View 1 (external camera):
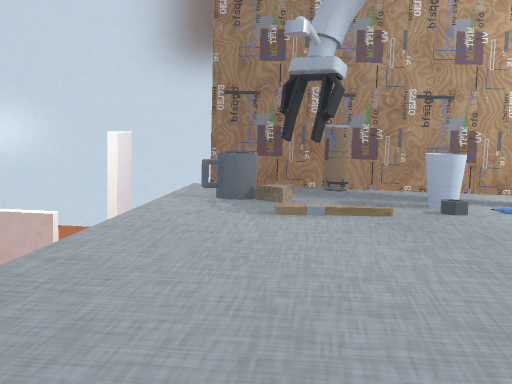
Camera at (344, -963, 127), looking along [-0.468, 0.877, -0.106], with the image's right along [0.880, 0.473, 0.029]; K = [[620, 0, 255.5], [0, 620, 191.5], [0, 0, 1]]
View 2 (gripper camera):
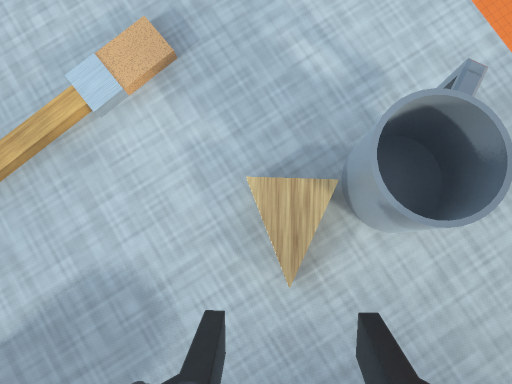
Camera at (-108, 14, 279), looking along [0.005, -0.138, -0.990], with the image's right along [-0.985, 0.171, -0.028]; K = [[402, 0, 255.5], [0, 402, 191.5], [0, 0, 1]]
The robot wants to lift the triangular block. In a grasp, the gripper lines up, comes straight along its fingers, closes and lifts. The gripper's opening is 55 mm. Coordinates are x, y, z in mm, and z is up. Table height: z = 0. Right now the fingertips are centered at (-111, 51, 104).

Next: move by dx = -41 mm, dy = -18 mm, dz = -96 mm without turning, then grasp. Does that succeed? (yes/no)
no

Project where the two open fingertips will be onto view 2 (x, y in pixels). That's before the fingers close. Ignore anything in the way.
(296, 264) and (380, 265)
